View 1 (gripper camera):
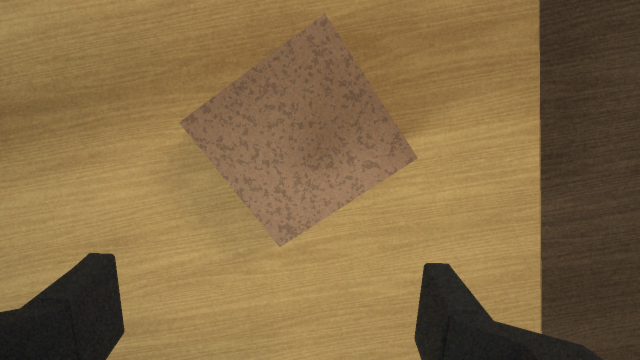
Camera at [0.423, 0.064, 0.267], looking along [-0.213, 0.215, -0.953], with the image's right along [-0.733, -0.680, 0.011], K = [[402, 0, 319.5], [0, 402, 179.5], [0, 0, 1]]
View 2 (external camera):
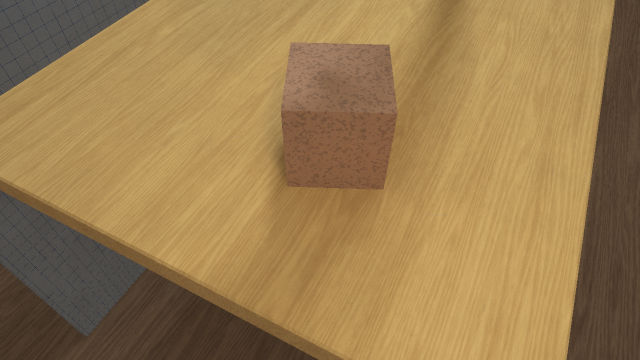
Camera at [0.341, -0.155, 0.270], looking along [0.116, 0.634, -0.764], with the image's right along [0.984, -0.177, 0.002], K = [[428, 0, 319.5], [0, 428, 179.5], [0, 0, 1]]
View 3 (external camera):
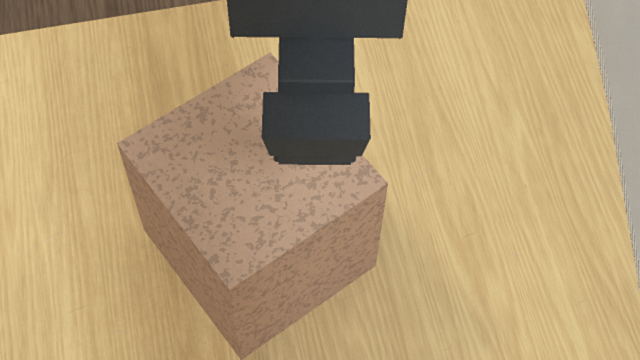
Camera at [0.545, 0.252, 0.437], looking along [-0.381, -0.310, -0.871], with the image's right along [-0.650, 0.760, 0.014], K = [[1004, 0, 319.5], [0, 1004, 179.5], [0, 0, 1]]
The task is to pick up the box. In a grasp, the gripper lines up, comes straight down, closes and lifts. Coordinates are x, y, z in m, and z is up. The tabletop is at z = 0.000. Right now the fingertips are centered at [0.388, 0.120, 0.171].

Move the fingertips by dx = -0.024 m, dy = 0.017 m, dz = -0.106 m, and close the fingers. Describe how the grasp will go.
It slips out as the fingers close.

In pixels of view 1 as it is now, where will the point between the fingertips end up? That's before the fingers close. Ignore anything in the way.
[304, 231]

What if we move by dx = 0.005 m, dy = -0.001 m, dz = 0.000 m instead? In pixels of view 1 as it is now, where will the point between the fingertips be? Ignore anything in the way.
[260, 286]

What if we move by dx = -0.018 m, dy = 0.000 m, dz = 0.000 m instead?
[318, 335]

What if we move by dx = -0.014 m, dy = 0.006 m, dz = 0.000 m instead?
[292, 339]

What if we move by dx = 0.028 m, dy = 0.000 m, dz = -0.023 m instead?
[212, 204]
